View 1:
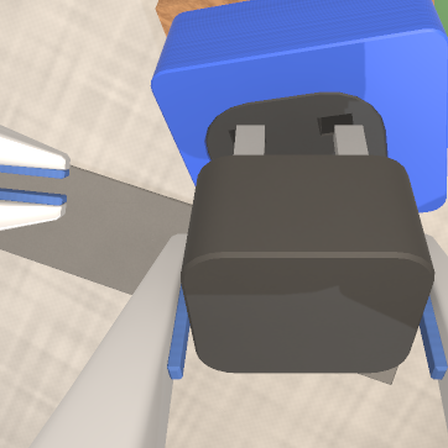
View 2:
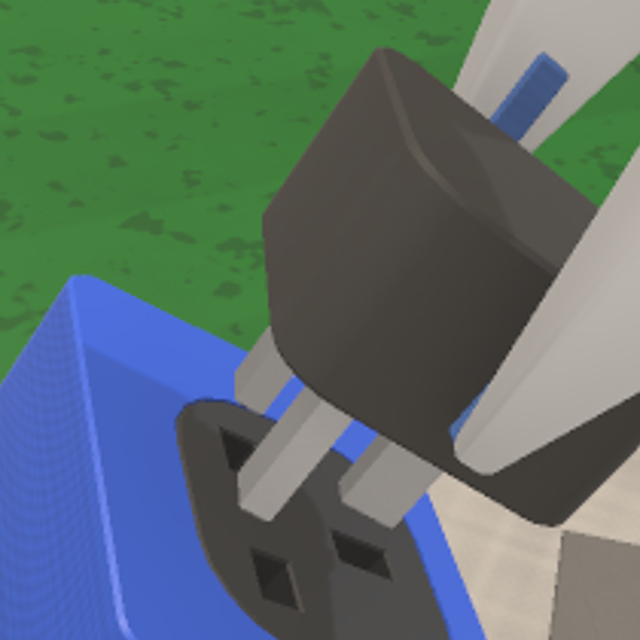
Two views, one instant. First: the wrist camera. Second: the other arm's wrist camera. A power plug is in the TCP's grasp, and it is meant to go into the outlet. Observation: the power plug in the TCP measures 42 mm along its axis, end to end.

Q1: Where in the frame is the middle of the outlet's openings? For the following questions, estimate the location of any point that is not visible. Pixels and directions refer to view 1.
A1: [297, 158]

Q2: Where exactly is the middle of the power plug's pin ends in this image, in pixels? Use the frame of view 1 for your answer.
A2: [298, 160]

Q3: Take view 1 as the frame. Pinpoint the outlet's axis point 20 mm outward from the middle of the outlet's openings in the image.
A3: [298, 219]

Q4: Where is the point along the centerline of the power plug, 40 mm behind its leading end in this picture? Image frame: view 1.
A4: [304, 313]

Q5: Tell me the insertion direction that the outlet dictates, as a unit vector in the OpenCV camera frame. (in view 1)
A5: [0.02, -0.66, 0.75]

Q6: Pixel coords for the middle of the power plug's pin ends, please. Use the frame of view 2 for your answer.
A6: [314, 481]

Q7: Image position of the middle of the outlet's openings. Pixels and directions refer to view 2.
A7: [319, 538]

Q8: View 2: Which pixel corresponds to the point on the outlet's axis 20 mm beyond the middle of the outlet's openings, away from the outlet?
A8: [419, 429]

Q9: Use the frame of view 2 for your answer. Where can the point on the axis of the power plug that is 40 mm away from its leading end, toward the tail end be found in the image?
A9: [530, 218]

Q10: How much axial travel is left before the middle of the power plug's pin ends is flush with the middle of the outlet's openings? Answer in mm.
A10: 6.8 mm

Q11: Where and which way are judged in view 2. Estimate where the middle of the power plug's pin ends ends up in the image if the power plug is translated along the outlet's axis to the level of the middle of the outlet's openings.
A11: [282, 518]

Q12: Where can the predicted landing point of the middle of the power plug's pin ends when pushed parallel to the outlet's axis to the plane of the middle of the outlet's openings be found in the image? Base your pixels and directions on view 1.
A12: [298, 141]

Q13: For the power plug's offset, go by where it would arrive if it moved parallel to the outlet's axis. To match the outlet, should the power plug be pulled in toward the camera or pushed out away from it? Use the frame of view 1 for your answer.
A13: Pushed out

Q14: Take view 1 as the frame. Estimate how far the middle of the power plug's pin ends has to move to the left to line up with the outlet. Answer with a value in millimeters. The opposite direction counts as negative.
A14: +0.1

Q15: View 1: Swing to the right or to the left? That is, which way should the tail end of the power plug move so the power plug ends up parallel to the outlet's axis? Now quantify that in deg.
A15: Left, 1°

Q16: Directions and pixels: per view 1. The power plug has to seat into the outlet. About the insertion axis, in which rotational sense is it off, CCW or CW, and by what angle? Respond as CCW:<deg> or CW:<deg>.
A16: CW:11
